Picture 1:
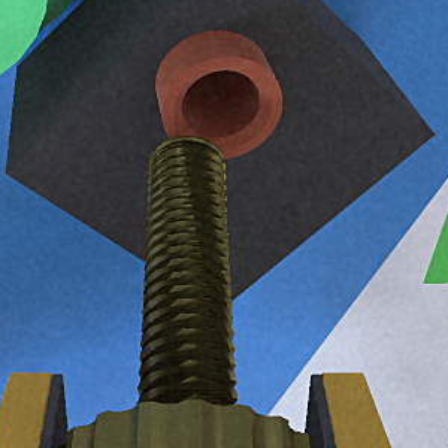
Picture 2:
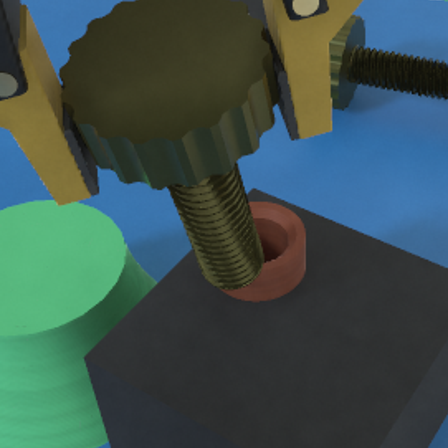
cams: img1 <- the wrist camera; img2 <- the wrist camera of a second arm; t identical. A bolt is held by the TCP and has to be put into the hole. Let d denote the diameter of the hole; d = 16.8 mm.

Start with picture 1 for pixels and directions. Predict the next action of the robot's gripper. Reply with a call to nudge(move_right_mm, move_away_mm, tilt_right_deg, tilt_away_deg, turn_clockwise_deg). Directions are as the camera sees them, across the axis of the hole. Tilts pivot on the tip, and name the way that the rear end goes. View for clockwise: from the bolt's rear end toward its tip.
nudge(10.1, -8.2, 11, -8, 0)
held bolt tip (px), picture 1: (187, 159)
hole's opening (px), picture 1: (222, 110)
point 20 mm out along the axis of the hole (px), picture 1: (244, 171)
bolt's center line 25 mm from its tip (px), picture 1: (187, 265)
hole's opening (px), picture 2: (256, 234)
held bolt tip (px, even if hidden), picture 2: (233, 263)
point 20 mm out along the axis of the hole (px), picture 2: (252, 175)
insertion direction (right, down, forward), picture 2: [0.03, 0.73, 0.68]
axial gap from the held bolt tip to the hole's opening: 0.0018 m
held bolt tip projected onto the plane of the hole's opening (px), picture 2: (233, 268)
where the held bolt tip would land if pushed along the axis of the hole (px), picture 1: (185, 154)
